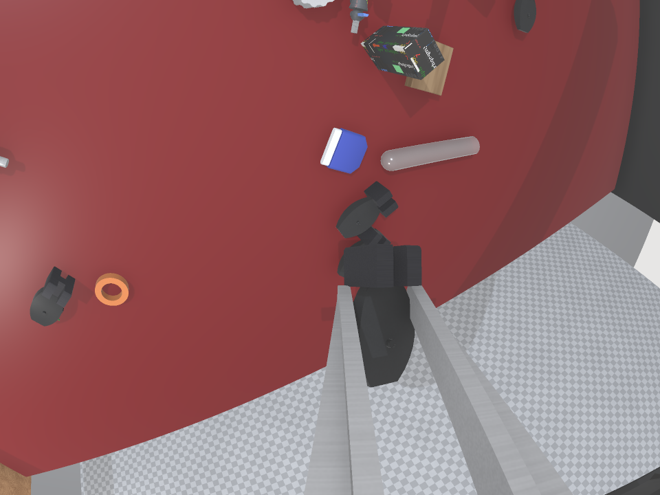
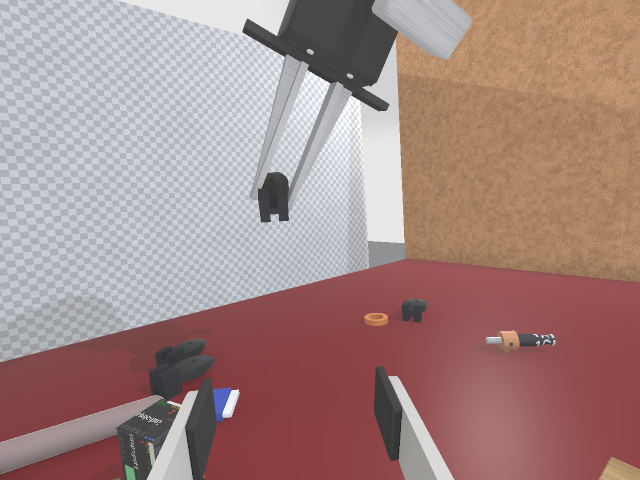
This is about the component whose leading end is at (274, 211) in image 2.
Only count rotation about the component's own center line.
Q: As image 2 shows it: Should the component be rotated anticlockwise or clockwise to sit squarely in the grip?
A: clockwise
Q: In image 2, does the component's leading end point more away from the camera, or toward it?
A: toward
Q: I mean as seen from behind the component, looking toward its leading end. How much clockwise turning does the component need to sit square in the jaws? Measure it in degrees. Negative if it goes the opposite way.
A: -28
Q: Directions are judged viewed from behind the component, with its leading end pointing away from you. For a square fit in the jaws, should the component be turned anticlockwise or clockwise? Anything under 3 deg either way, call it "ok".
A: anticlockwise
